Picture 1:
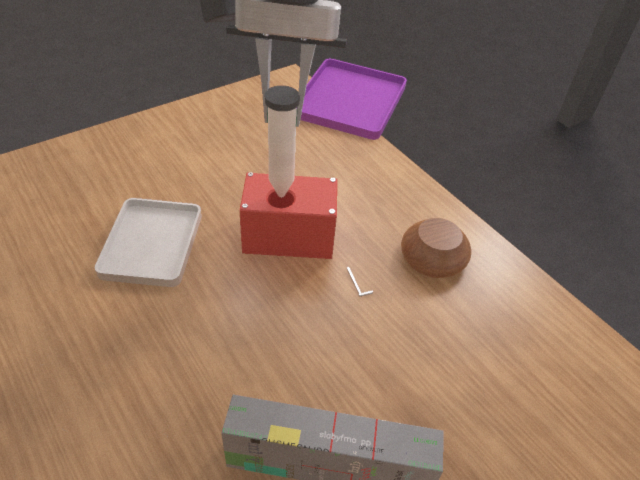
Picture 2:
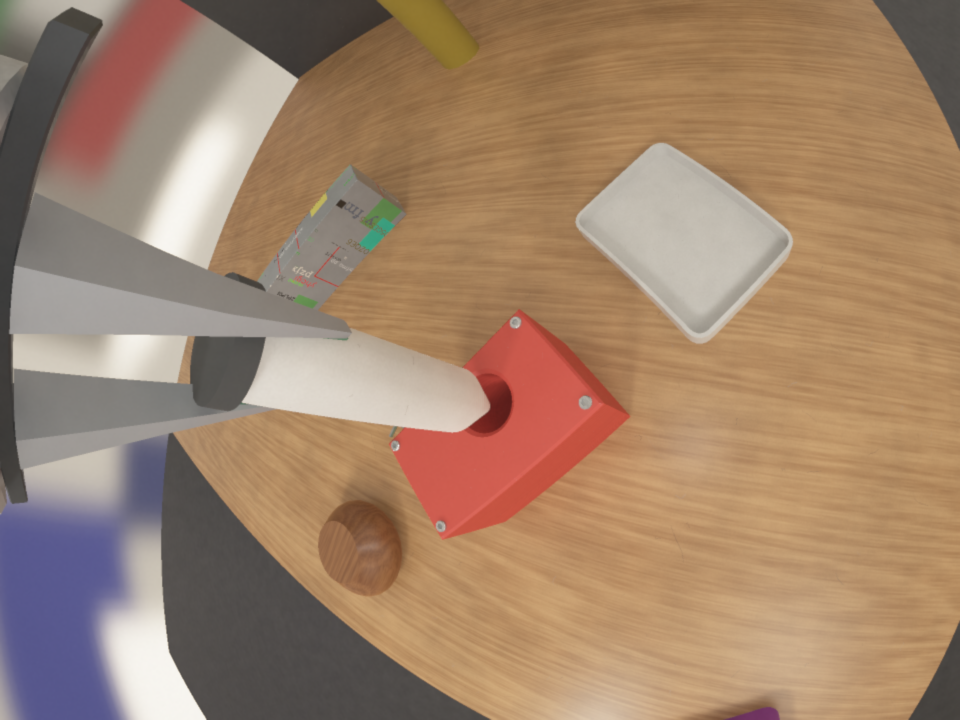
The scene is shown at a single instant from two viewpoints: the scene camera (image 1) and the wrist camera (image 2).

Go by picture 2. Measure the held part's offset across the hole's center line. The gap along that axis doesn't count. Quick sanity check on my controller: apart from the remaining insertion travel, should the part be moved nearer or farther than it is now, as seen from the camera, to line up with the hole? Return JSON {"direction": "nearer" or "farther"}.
{"direction": "farther"}
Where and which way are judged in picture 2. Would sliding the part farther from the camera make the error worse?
No
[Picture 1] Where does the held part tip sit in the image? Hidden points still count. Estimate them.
(281, 195)
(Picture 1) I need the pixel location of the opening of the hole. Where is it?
(281, 197)
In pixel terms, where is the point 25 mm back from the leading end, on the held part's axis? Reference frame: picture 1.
(281, 177)
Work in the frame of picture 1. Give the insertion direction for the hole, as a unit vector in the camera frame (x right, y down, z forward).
[-0.07, 0.68, 0.73]
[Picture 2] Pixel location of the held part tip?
(483, 406)
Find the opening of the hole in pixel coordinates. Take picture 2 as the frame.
(483, 402)
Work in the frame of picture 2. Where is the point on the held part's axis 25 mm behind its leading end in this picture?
(453, 399)
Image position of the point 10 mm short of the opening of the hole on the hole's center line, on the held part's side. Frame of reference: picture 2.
(471, 400)
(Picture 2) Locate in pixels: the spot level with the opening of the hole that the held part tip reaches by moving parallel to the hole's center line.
(485, 406)
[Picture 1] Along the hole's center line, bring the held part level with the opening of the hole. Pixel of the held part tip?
(281, 196)
